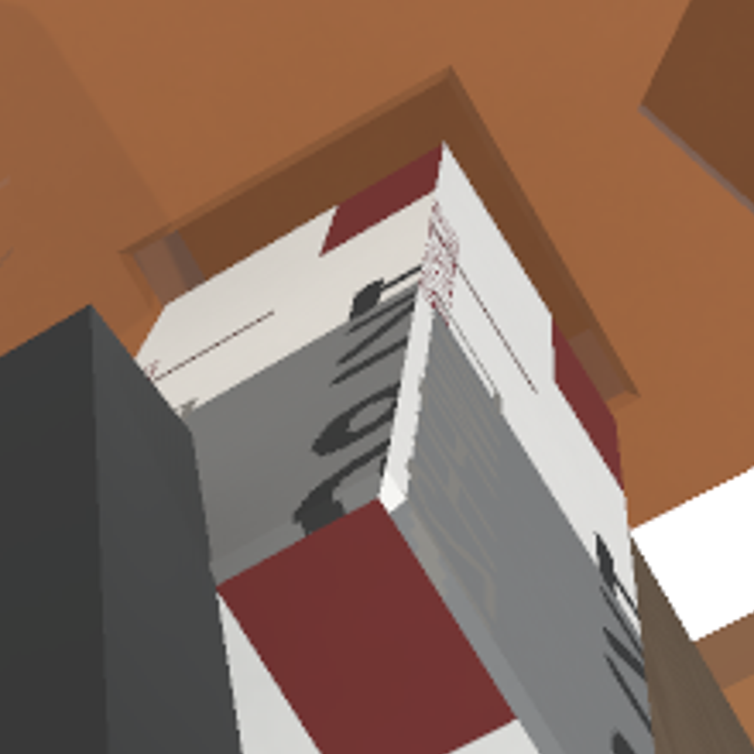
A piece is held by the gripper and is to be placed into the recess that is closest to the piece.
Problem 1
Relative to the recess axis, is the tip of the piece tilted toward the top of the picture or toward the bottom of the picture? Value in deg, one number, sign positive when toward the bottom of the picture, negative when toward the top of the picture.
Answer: -3

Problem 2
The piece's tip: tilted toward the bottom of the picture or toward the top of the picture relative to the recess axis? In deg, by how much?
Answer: 3° up

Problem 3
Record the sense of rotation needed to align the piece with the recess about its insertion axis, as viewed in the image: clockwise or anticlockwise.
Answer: clockwise

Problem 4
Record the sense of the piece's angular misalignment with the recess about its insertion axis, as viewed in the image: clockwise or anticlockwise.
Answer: anticlockwise

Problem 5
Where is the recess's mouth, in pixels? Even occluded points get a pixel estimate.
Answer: x=376, y=324

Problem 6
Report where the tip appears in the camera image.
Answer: x=388, y=359

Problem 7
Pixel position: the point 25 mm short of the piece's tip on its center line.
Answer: x=364, y=474

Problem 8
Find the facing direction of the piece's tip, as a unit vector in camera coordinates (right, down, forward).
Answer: [0.20, -0.20, 0.96]

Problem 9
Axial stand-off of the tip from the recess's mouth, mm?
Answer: Unclear when looking along the axis: probably 6 to 25 mm. A look from the side would help.

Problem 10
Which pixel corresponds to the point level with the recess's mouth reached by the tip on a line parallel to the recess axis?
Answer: x=388, y=323

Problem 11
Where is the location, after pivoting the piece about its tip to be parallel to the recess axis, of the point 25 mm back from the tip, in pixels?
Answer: x=387, y=454
